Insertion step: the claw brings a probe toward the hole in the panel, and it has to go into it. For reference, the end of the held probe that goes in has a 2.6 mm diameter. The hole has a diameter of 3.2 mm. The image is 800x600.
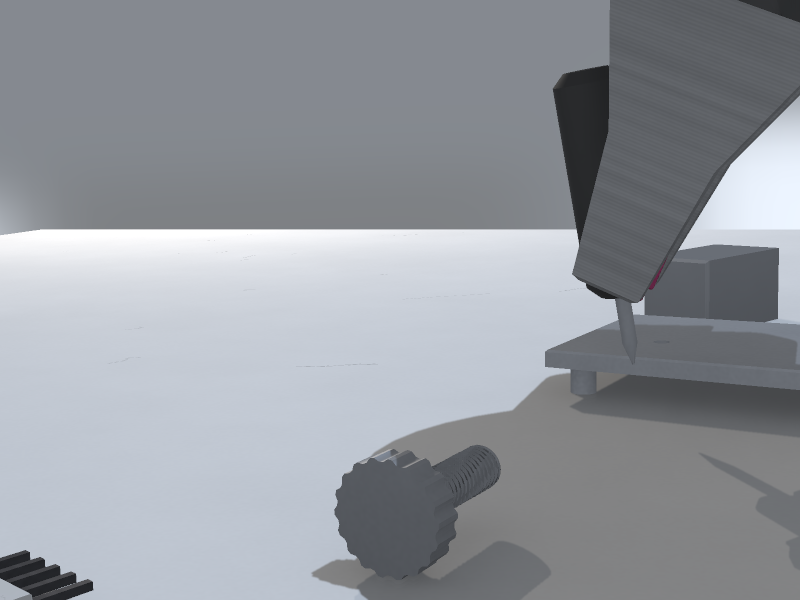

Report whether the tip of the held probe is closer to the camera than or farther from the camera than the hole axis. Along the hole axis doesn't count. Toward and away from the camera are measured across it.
closer

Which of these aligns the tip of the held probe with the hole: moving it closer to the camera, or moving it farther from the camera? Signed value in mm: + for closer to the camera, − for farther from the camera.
-28.7

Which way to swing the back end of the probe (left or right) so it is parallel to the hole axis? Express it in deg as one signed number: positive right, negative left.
+9

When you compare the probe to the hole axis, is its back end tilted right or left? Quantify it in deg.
9° left

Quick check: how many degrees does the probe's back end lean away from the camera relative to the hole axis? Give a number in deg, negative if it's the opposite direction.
-5

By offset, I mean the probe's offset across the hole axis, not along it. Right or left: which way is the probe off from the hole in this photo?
It's off to the left.

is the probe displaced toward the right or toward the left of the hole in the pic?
toward the left
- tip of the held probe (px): x=633, y=364
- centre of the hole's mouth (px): x=661, y=341
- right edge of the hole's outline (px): x=670, y=342
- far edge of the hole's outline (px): x=661, y=340
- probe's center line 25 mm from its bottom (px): x=610, y=221
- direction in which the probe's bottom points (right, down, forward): [0.20, 0.96, 0.19]
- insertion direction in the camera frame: [0.03, 0.99, 0.15]
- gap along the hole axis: 1.5 mm
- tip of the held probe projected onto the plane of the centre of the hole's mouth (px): x=633, y=373
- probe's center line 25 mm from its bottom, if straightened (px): x=633, y=217
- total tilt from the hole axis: 10°
